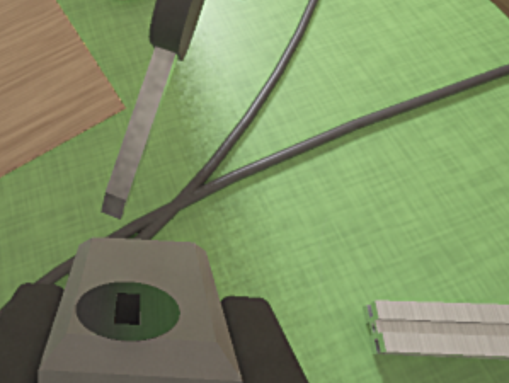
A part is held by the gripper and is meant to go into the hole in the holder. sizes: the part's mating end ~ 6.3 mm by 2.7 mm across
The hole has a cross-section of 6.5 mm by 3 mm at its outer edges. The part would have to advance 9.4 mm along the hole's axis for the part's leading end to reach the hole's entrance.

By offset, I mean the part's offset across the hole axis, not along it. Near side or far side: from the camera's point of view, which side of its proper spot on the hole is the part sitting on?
Far side

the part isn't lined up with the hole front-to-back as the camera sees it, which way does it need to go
forward, toward the camera

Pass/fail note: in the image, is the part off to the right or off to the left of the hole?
Off to the left

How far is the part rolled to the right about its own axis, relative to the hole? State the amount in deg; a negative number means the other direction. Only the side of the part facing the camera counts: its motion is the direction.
-7.4

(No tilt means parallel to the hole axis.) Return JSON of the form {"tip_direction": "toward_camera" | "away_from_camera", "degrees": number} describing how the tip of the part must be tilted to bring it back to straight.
{"tip_direction": "away_from_camera", "degrees": 5.5}

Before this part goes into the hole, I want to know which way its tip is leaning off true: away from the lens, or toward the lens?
Toward the lens
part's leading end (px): [111, 214]
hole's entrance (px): [127, 308]
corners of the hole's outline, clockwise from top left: [117, 293], [140, 294], [140, 325], [113, 324]
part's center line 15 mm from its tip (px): [150, 102]
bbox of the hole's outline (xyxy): [113, 293, 140, 325]
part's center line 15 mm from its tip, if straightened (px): [117, 96]
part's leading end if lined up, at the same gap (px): [131, 229]
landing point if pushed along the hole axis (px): [108, 287]
